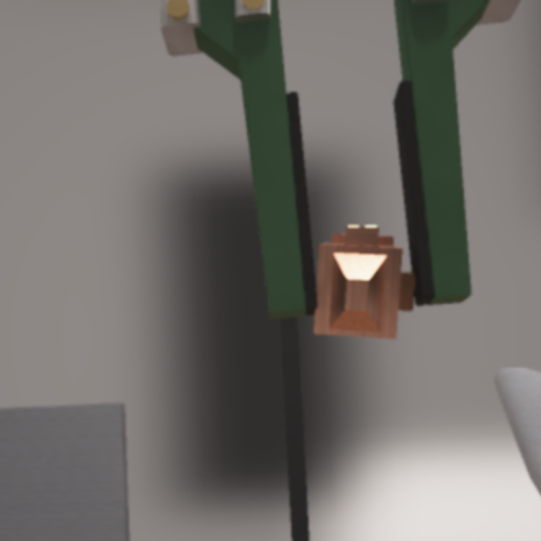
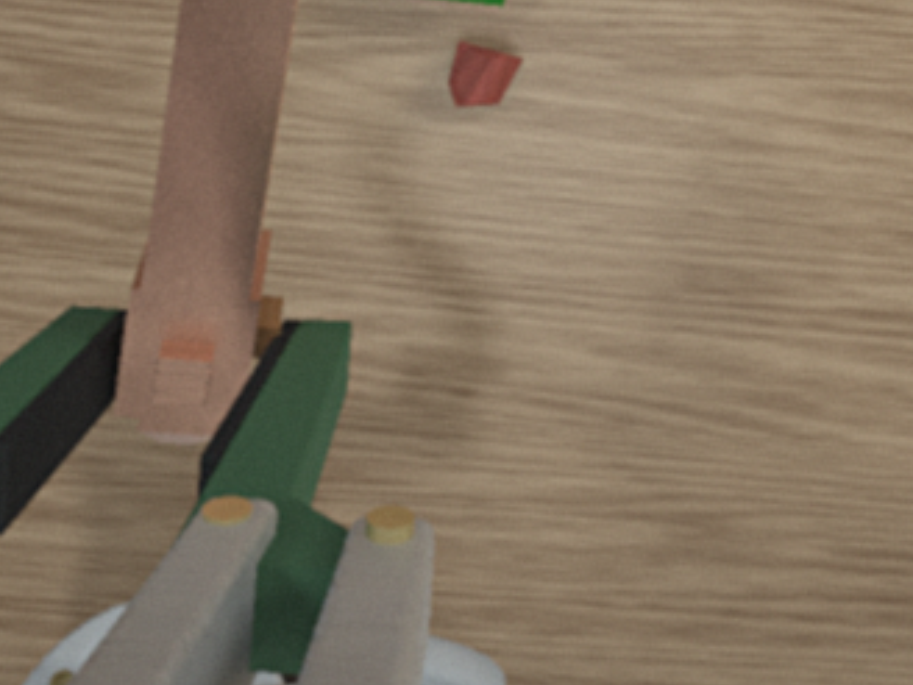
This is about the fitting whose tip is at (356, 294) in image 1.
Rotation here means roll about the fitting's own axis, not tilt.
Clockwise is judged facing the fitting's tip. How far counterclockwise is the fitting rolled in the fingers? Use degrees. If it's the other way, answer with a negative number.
-8
